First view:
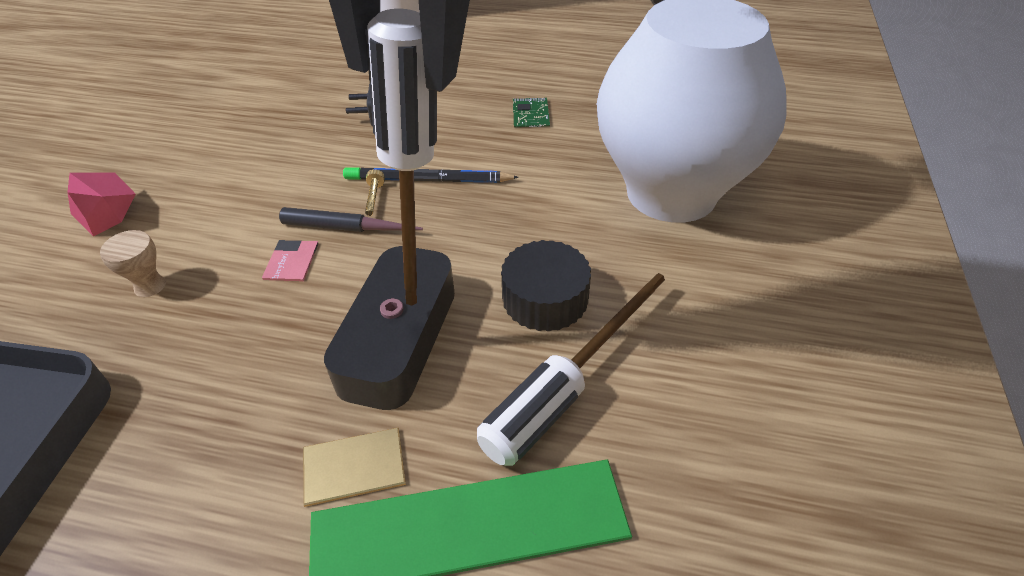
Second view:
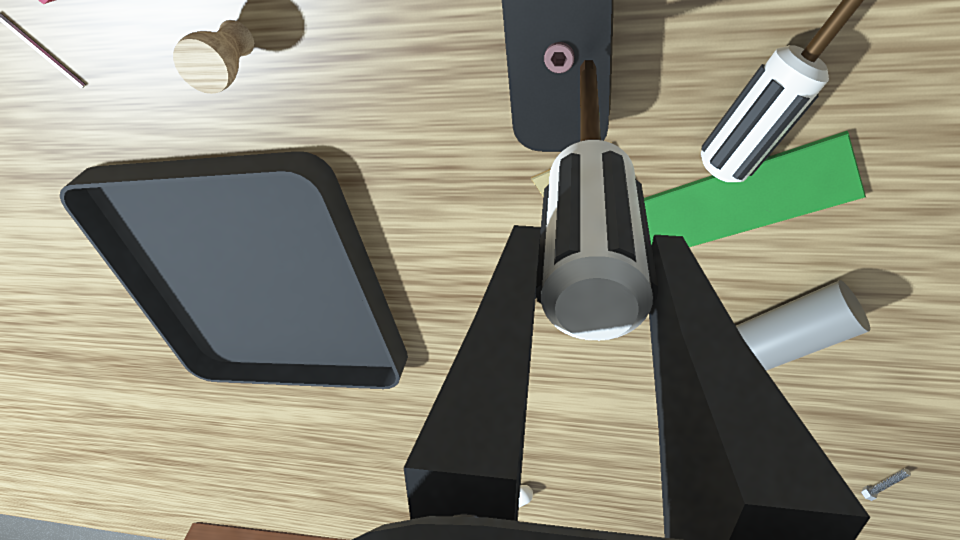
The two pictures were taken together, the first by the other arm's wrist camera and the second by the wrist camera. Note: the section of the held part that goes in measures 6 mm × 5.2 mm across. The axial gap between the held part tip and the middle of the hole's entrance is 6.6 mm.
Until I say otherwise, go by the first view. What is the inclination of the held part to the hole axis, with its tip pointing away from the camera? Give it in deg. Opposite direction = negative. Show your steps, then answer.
If it were straight, the held part would be seen about 43° from end-on
It's seen about 45° from end-on
Its back end leans 45 - 43 = 2° away from the camera, so its tip points toward the camera
=> -2

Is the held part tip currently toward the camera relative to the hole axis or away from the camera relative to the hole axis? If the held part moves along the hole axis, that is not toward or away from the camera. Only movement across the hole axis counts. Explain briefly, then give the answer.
The first view: tip at (411, 302), hole at (391, 306)
The second view: tip at (588, 66), hole at (558, 59)
Let g be the gap along the axis, d the offset away from the first view's camera, and s the offset to the right in the first view
s ≈ 10.0 mm
In the first view it looks 0.0 mm out along the axis: 0.68 g + 0.73 d - 0.02 s = 0.0
In the second view it looks 0.0 mm out along the axis: 0.41 g - 0.64 d - 0.65 s = 0.0
Solving: g = 6.6 mm, d = -5.9 mm
=> Toward

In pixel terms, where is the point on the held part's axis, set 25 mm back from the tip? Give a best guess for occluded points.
(409, 263)

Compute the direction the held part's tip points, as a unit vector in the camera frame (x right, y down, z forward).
[-0.08, 0.72, 0.69]

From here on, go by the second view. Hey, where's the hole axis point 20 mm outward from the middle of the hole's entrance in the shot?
(552, 82)

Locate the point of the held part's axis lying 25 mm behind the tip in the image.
(589, 92)

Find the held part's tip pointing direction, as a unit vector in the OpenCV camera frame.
[0.12, -0.59, 0.80]

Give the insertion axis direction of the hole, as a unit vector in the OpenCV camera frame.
[0.20, -0.65, 0.74]

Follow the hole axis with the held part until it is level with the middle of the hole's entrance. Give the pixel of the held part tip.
(589, 59)

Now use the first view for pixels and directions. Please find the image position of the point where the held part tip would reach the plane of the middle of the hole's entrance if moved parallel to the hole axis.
(413, 311)
